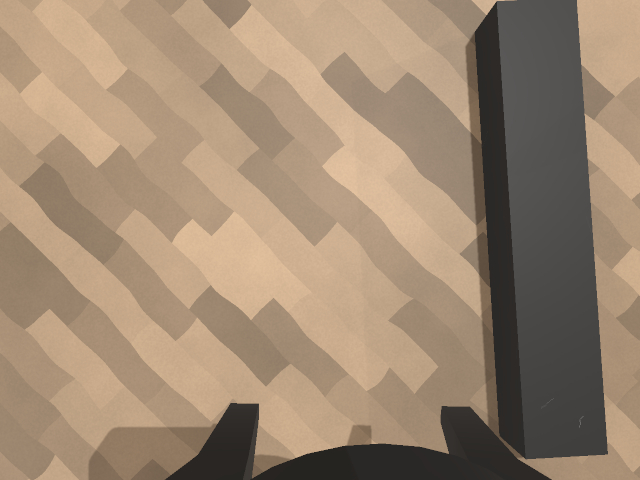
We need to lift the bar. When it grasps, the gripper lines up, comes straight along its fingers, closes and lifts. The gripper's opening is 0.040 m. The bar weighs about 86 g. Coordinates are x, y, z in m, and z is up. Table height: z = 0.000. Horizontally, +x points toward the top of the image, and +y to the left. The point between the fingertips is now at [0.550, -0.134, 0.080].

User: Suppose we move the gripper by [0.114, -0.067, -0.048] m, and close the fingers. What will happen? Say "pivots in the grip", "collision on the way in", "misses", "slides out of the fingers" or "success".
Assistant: misses

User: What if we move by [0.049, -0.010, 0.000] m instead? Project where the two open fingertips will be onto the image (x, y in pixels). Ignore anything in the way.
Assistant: [305, 187] and [483, 191]

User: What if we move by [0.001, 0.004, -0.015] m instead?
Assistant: [249, 389] and [412, 392]
